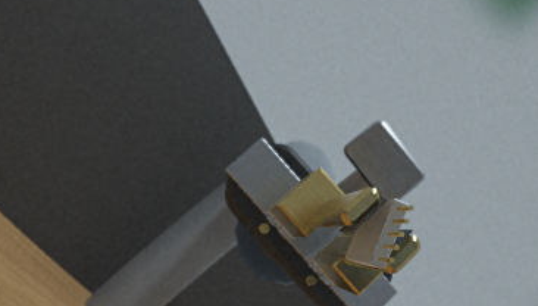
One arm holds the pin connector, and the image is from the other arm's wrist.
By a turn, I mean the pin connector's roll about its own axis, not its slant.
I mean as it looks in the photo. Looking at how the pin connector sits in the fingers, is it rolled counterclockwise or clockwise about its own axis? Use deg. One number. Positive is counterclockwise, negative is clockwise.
+26
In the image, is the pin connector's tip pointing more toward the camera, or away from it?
Toward
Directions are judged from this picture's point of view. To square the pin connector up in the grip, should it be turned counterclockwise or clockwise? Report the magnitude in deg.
Clockwise, 26 degrees
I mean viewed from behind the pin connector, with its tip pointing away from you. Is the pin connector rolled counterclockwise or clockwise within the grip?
Clockwise
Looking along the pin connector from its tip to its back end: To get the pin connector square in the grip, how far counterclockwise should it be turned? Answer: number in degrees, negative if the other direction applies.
-26
